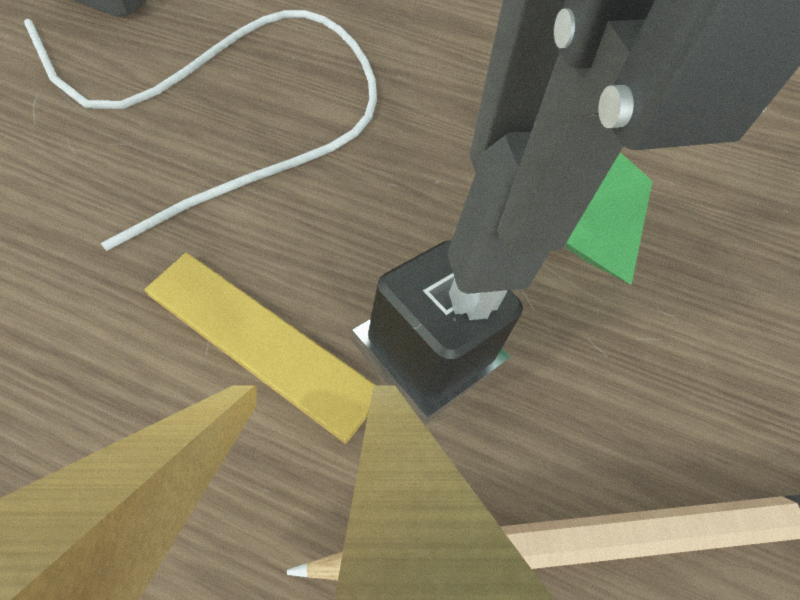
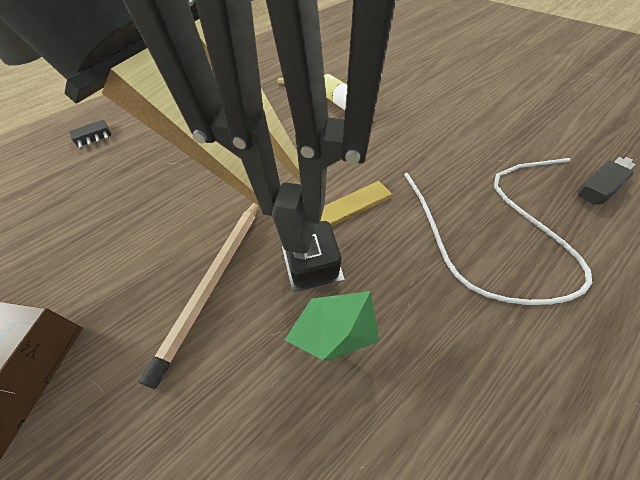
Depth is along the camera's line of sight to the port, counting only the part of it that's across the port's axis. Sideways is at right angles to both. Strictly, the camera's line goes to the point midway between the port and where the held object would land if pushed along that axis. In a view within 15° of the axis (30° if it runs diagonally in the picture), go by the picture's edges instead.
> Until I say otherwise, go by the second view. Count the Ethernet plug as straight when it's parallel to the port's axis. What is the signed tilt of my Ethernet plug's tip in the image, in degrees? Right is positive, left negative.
3°
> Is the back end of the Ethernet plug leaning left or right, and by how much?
Left, 3°
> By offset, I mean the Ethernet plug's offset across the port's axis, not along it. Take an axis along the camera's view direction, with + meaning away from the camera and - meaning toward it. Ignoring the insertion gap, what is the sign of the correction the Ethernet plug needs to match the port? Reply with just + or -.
+
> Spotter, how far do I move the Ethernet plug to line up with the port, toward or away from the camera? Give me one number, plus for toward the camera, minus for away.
-2.2 mm
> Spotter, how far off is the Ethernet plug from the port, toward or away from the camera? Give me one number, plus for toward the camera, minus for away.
+2.2 mm
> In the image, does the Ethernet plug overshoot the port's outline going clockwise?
Yes.
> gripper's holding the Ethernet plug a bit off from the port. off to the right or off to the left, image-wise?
to the left
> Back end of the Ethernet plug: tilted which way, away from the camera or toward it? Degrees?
Away from the camera, 2°
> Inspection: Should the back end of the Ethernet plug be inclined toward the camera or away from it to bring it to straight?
The back end should be inclined 2° toward the camera.
